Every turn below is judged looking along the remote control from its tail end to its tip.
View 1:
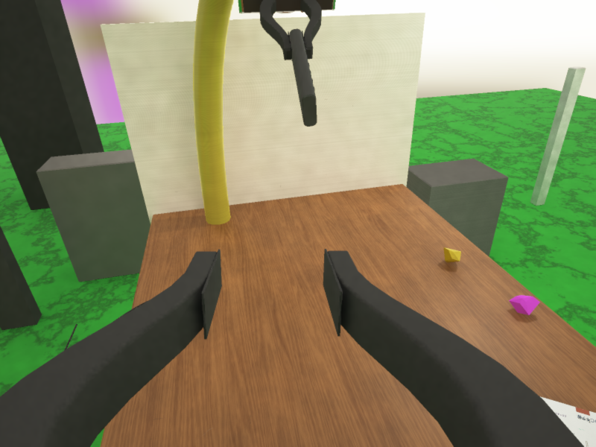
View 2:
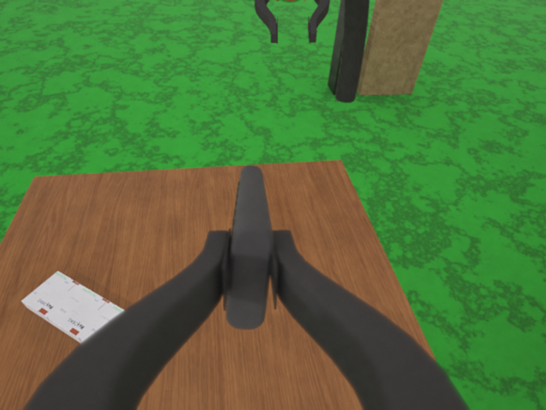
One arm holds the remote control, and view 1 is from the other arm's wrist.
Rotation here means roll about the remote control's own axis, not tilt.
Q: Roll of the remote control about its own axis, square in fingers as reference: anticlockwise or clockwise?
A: clockwise
